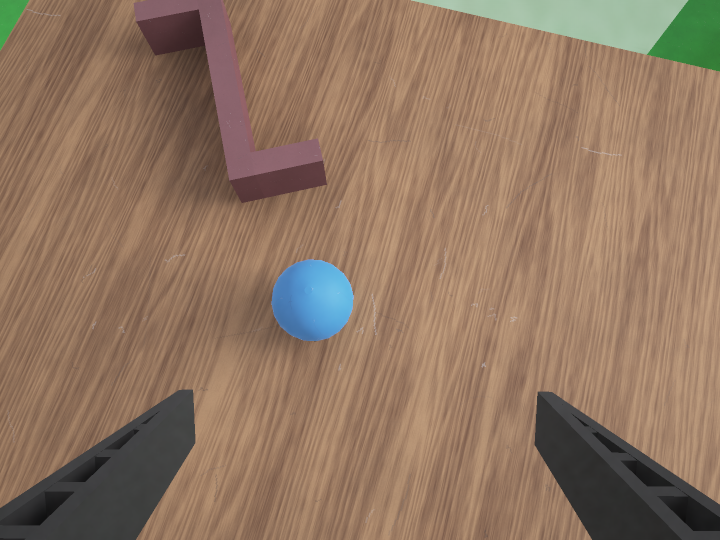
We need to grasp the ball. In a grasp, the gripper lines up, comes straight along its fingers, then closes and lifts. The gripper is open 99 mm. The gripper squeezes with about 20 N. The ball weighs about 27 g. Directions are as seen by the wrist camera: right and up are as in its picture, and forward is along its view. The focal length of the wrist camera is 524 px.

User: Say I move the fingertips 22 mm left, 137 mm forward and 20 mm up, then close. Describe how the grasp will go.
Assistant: It's held firmly, and lifts cleanly.

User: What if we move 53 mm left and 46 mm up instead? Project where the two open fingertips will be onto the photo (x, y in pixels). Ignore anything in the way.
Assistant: [11, 259] and [351, 260]

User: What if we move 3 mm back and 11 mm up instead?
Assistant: [191, 379] and [539, 381]
